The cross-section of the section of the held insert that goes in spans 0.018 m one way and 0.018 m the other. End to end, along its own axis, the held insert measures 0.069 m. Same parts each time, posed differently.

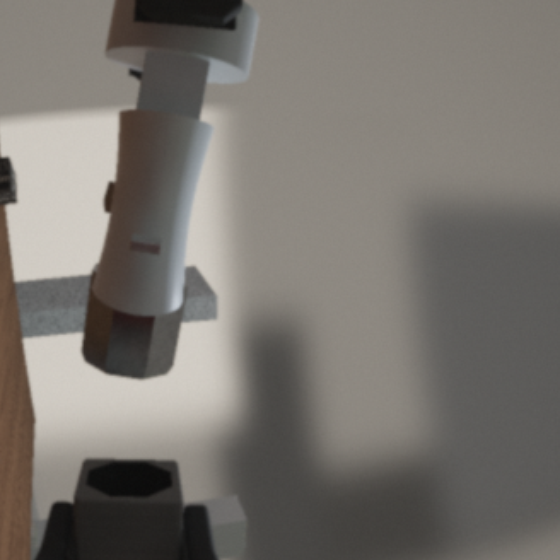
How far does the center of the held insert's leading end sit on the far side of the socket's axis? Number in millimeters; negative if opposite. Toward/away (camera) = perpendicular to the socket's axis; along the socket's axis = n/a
-1.9
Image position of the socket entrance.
(129, 478)
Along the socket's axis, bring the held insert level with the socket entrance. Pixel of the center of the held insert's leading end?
(125, 482)

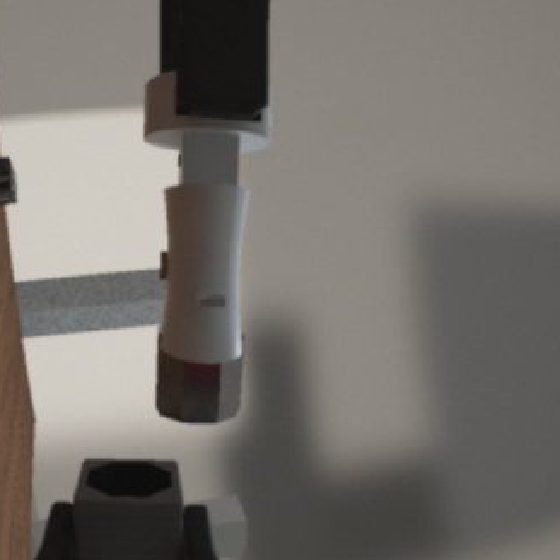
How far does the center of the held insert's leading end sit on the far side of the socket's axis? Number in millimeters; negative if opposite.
6.4
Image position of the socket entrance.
(129, 478)
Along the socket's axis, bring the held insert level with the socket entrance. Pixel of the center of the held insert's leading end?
(193, 468)
